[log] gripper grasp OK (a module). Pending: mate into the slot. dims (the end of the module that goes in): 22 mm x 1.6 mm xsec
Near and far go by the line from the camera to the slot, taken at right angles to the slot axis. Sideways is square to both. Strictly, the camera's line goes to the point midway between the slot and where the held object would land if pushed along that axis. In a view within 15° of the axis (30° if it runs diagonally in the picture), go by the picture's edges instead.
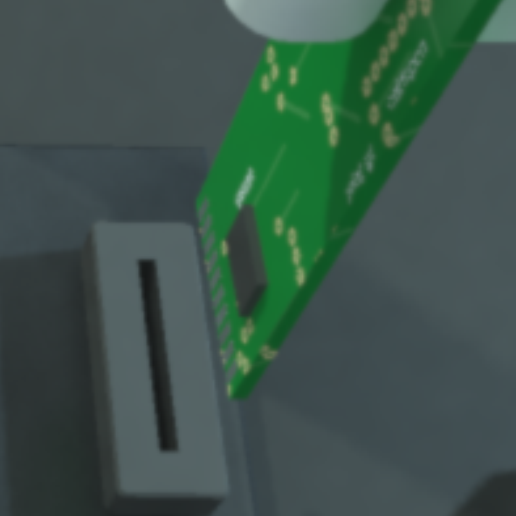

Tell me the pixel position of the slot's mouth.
[157, 351]
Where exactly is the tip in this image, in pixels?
[219, 298]
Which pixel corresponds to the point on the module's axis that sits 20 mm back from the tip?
[274, 193]
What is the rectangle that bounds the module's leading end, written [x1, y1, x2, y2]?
[195, 203, 245, 400]
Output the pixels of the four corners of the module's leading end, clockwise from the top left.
[195, 203], [210, 203], [245, 400], [229, 400]
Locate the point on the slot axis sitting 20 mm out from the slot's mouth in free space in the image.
[201, 271]
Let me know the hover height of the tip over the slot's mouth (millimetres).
15.2
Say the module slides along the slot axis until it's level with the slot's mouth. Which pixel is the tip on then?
[184, 357]
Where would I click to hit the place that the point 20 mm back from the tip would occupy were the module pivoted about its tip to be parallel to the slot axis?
[276, 203]
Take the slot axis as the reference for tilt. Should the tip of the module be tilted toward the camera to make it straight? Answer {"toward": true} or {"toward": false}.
{"toward": false}
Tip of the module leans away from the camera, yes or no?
No
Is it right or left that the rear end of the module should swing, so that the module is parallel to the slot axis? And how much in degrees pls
1° right
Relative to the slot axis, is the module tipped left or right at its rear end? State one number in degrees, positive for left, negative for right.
1
